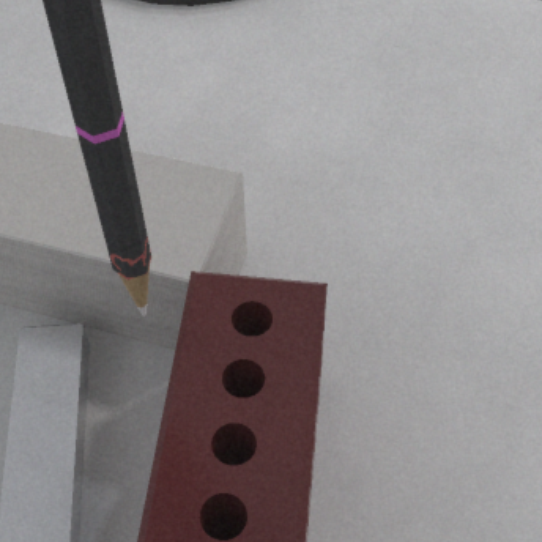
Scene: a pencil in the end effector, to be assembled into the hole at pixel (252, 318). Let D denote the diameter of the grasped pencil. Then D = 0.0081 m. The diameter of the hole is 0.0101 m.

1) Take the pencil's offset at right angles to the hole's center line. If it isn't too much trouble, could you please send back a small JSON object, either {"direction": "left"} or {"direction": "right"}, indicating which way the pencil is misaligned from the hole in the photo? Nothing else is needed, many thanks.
{"direction": "left"}
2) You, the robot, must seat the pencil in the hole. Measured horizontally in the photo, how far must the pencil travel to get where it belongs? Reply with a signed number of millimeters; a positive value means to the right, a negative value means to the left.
+24.2 mm
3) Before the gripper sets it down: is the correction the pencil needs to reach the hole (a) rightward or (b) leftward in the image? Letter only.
a
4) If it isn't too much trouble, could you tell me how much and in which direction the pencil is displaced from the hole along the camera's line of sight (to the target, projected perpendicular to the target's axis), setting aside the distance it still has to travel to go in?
10.5 mm toward the camera
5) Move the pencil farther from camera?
Yes
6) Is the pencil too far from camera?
No
